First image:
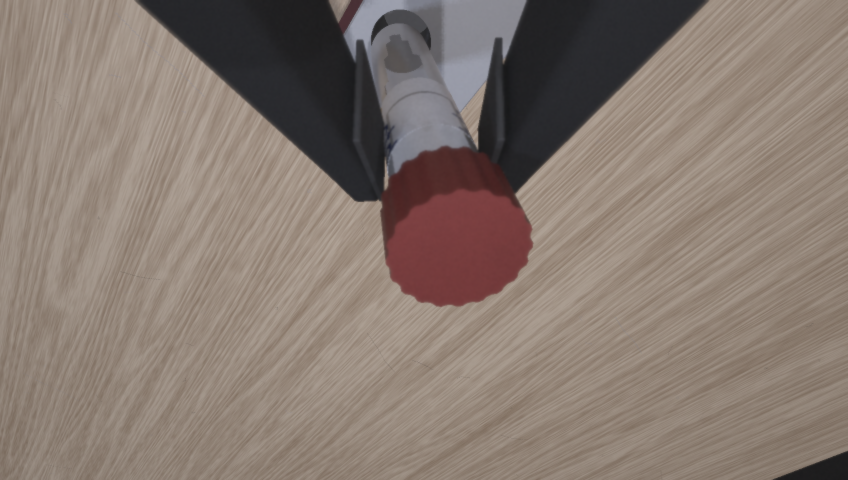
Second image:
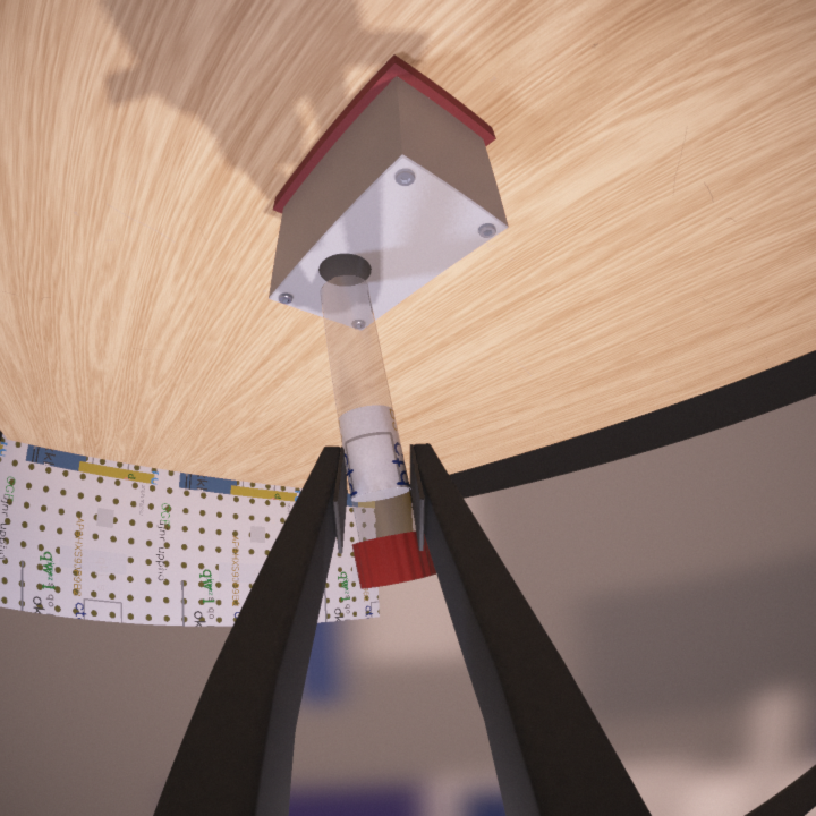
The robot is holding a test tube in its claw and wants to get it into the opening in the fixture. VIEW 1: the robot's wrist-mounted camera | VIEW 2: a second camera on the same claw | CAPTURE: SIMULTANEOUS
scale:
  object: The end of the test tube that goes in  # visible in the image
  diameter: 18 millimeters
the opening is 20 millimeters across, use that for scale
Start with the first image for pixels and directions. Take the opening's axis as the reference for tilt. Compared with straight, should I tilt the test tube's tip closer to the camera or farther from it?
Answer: Closer to the camera.
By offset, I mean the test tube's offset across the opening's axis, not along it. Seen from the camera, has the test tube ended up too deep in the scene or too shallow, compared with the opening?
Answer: Too deep
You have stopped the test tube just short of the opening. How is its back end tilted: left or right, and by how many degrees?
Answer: Right, 8.5°
